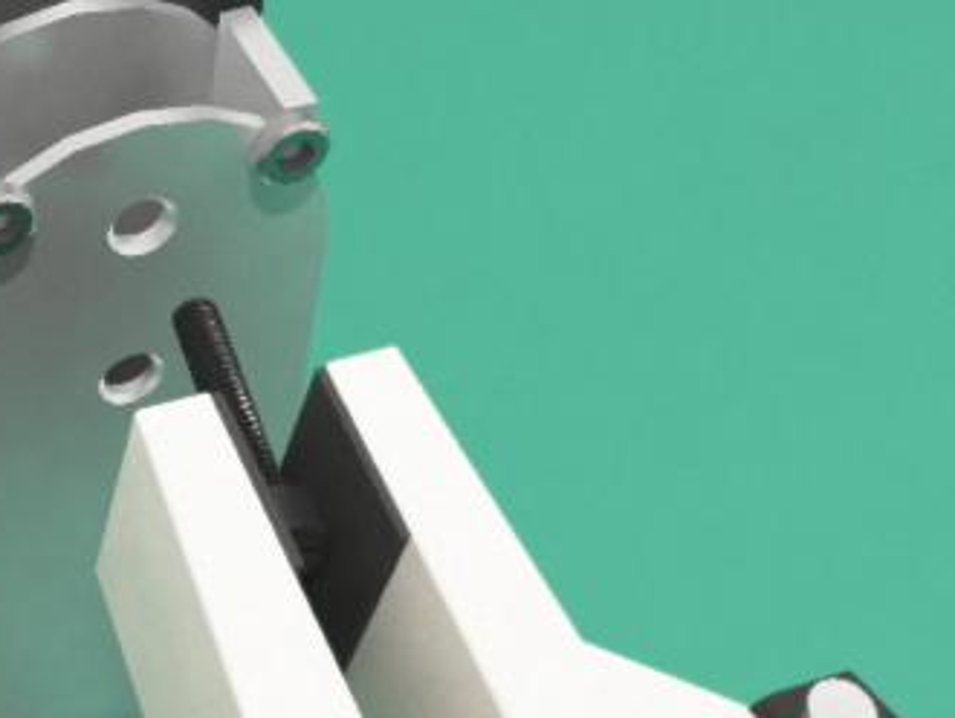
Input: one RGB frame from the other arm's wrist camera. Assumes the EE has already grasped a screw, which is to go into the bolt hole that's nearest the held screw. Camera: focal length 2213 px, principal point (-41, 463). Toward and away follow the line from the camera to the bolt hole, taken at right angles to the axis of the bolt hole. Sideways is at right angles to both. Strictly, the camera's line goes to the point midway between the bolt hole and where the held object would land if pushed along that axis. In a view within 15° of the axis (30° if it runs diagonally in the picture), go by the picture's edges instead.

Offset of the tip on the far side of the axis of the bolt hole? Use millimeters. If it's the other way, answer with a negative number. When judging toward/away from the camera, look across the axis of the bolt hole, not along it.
0.2
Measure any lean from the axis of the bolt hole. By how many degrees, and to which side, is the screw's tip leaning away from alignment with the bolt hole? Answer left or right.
7 degrees, right
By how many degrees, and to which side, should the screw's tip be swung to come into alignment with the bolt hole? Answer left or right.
7 degrees, left
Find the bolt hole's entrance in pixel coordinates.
(143, 227)
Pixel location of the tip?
(194, 313)
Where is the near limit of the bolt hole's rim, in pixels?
(133, 210)
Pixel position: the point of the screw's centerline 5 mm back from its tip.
(210, 356)
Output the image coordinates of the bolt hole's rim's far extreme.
(153, 244)
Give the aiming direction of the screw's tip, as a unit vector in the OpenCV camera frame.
[-0.19, -0.75, 0.64]
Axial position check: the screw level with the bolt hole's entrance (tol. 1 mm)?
No
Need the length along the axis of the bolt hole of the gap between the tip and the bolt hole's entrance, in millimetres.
10.7
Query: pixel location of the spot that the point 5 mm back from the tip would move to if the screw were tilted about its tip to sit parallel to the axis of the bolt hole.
(218, 355)
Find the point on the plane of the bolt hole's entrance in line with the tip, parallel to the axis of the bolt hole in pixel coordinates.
(144, 228)
